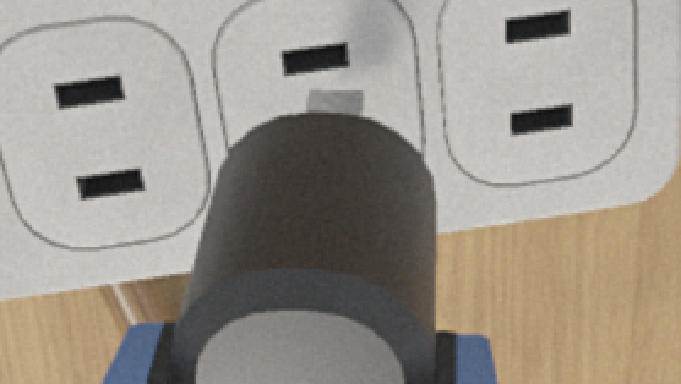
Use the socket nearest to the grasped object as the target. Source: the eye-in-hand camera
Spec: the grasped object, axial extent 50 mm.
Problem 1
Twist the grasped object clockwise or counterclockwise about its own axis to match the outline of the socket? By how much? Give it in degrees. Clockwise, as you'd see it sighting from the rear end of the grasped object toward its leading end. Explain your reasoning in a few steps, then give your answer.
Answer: Across its leading end, its midline runs from (310, 142) to (363, 144)
Matched to the socket, that would run from (310, 145) to (363, 141)
So it's rolled about 6° clockwise
Answer: counterclockwise, 6 deg
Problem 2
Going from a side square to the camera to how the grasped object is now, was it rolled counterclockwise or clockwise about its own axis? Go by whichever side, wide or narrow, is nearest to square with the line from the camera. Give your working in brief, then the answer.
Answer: Across its leading end, its midline runs from (310, 142) to (363, 144)
Square to the camera, that would run from (310, 140) to (363, 147)
So it's rolled about 7° counterclockwise
Answer: counterclockwise
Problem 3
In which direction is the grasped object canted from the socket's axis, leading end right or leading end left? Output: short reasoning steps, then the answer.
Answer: Leading end at (337, 143)
30 mm back along its center line: (317, 284)
If it were straight, that would be at (368, 278)
The difference has a component of 50.4 px left
At about 9.98 px/mm, that's 50.4 / 9.98 = 5.1 mm
Its rear end leans asin(5.1 / 30) = 10° that way, so its leading end points right
Answer: right
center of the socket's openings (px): (321, 106)
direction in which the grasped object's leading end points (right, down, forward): [0.04, -0.55, 0.83]
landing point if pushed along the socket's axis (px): (328, 105)
